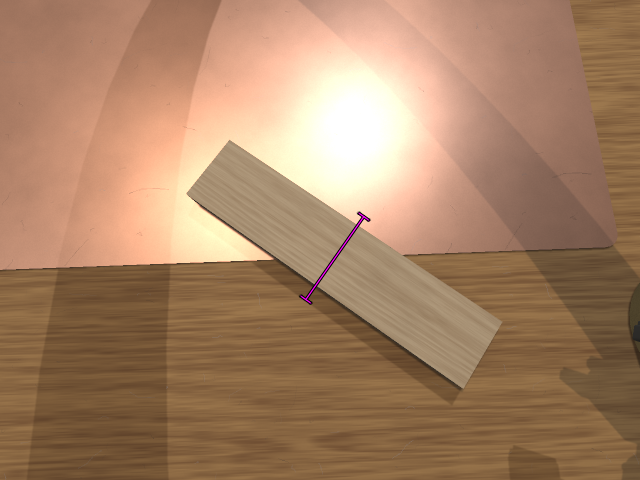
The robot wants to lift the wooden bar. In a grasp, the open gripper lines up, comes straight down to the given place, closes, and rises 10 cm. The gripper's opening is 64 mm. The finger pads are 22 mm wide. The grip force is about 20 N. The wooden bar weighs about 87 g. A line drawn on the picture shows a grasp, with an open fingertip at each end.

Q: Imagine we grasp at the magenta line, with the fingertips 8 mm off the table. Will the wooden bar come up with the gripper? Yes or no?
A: Yes
